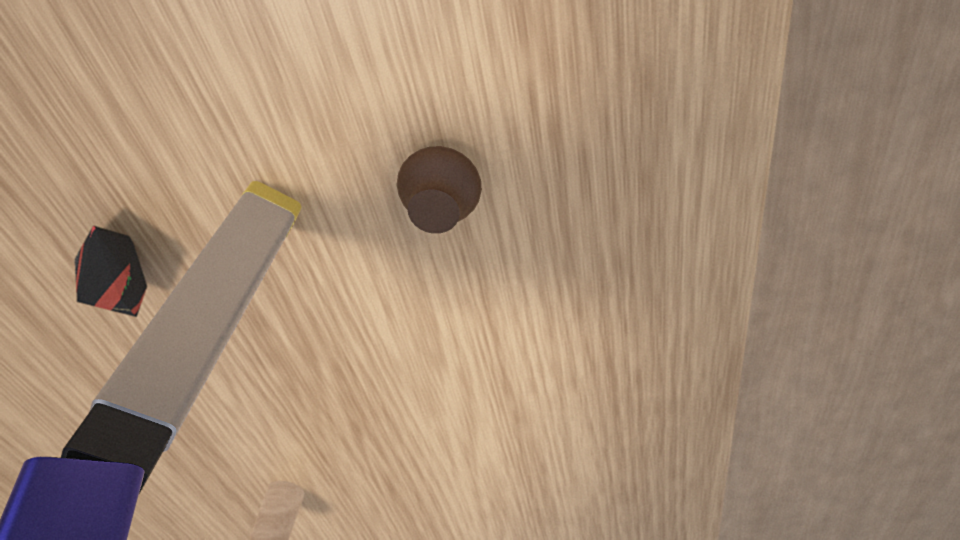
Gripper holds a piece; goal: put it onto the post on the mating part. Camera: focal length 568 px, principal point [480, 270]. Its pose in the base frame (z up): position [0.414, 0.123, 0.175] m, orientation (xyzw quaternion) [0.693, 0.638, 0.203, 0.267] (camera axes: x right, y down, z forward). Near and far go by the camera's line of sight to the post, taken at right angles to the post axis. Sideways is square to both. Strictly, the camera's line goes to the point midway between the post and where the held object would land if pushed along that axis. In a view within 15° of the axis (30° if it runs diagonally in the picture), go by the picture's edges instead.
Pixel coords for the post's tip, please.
[102, 472]

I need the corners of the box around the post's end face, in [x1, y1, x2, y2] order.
[57, 445, 148, 497]

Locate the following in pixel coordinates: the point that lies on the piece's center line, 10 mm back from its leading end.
[68, 525]

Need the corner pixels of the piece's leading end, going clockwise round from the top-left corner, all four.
[24, 453], [147, 463], [136, 496], [21, 490]

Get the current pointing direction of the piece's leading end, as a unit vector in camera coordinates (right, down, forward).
[-0.16, -0.71, 0.68]

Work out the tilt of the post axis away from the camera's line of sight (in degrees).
66°

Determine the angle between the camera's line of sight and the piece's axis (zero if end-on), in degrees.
65°

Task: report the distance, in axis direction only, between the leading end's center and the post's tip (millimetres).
3.9 mm

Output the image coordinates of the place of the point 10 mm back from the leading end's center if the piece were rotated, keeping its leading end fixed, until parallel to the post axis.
[54, 522]

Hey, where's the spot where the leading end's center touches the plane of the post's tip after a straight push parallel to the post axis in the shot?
[95, 460]

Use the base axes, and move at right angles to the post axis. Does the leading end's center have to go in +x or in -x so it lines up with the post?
+x

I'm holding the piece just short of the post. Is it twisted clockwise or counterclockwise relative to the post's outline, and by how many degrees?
Counterclockwise, 2 degrees.

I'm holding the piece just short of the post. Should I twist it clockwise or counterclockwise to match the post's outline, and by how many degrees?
Clockwise, 2 degrees.

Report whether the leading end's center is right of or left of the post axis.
Left

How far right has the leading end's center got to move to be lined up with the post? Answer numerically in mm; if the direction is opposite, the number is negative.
+2.6

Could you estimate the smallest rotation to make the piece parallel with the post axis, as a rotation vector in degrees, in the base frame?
[12, -8, 0]

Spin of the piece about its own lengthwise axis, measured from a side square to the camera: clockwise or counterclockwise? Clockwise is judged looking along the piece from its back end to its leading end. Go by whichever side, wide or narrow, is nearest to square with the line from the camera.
Counterclockwise

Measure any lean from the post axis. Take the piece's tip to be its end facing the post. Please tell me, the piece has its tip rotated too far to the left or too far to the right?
Too far to the left.

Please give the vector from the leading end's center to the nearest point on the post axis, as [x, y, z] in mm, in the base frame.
[4.6, -0.8, 0.0]

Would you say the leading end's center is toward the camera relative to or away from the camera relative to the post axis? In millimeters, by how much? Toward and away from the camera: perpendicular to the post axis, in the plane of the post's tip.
Toward, 3.9 mm

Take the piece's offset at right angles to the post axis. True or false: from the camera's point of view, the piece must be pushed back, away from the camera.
True
